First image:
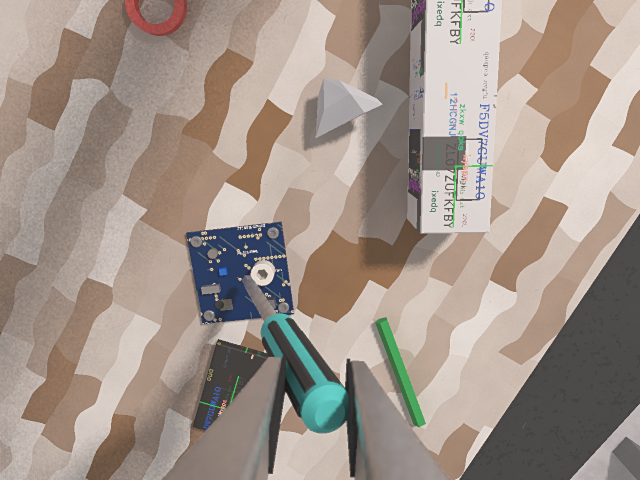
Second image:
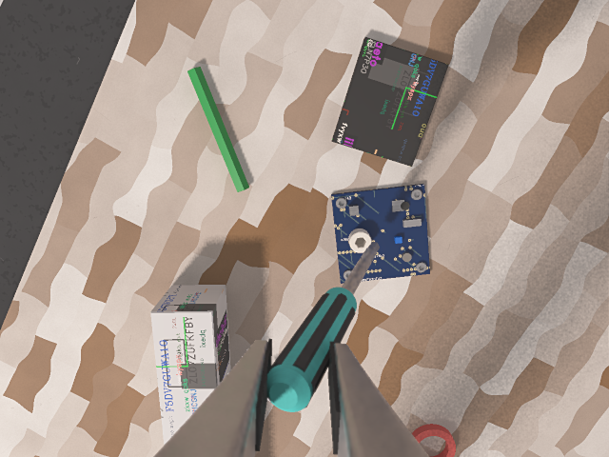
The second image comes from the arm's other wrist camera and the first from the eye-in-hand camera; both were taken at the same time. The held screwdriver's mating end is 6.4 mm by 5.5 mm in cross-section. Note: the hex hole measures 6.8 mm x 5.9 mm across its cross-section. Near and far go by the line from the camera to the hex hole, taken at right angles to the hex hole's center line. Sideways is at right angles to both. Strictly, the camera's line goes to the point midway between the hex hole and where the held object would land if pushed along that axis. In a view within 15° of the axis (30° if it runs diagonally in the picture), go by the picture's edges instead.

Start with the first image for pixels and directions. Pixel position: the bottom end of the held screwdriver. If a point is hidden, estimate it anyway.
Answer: (247, 280)

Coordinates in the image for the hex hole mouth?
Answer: (261, 275)

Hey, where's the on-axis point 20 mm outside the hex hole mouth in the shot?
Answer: (257, 285)

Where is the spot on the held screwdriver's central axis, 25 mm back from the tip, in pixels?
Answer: (254, 292)

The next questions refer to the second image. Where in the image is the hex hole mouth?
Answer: (360, 242)

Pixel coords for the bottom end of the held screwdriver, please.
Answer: (374, 246)

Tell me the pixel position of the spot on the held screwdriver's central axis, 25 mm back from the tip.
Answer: (366, 260)

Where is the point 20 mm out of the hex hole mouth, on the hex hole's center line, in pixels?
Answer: (364, 252)

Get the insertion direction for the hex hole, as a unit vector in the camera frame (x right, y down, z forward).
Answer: [0.01, -0.23, 0.97]

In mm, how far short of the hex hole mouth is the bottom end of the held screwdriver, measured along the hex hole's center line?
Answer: 9.3 mm

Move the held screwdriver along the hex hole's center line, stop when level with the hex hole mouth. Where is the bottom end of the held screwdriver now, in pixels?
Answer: (372, 242)

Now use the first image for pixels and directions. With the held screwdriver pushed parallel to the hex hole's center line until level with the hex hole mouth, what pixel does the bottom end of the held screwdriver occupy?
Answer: (249, 275)

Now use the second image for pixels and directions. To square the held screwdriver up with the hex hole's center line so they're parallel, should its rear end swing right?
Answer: yes

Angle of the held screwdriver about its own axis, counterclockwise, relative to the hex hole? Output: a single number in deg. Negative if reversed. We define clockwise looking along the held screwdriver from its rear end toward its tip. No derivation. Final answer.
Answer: -9.0

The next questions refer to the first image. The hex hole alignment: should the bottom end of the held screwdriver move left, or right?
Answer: right

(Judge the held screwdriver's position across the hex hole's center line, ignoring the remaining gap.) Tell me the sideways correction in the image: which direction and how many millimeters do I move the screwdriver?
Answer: Right, 6.1 mm

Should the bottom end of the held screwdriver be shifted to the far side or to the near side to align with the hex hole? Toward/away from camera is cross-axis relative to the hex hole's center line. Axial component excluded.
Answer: near side

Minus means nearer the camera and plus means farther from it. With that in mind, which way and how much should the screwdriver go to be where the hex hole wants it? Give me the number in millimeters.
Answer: -3.3 mm

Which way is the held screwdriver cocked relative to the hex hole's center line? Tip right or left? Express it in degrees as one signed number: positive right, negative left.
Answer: -14.7

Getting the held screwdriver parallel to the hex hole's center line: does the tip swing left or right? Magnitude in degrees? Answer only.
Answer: 14.7° right

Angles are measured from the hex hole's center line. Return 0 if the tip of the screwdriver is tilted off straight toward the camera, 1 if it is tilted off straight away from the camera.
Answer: 1
